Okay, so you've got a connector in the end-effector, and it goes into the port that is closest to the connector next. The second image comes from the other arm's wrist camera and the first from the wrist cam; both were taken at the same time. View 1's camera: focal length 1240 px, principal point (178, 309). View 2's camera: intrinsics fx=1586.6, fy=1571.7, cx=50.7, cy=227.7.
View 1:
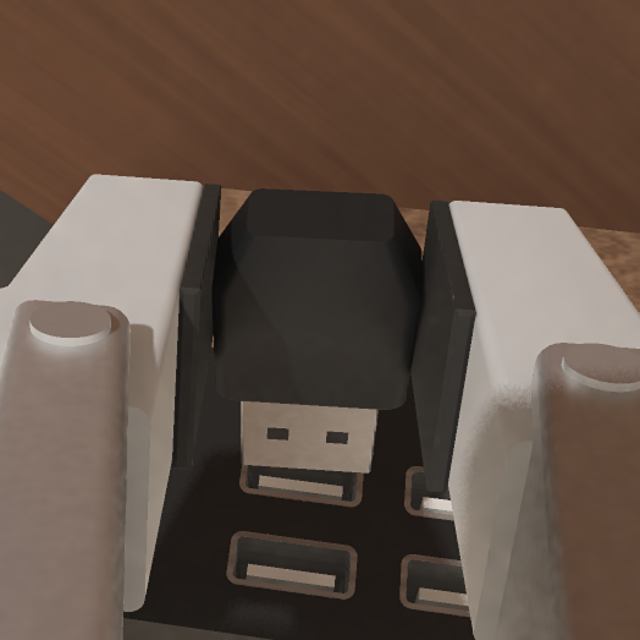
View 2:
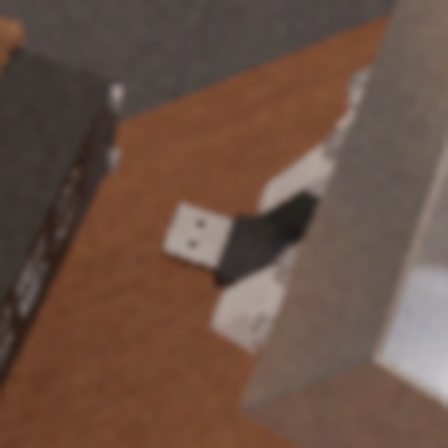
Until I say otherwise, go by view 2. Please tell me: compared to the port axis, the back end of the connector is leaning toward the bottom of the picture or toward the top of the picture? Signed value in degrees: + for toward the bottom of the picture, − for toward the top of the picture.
-1
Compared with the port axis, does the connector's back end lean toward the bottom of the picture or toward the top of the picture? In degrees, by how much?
1 degree up
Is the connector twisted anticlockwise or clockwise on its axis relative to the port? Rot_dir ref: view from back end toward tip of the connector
Anticlockwise
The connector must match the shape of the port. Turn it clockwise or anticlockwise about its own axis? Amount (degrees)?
3 degrees clockwise
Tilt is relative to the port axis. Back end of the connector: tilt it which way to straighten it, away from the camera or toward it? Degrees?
Toward the camera, 3°
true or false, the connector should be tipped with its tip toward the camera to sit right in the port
false
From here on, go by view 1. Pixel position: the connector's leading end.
(306, 450)
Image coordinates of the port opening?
(292, 564)
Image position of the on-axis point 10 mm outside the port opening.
(298, 521)
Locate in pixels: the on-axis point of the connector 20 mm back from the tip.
(314, 314)
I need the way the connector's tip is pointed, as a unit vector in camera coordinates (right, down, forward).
[0.05, 0.64, 0.77]
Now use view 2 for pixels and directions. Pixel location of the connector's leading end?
(170, 230)
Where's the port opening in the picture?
(66, 195)
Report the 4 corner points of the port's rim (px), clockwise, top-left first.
(77, 166), (77, 179), (55, 223), (55, 211)
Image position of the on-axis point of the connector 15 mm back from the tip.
(237, 252)
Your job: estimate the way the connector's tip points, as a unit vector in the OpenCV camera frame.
[-0.94, -0.31, 0.15]
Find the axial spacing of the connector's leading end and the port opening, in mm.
24
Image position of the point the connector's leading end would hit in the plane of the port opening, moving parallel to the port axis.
(66, 194)
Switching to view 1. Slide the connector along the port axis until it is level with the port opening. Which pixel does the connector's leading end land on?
(290, 564)
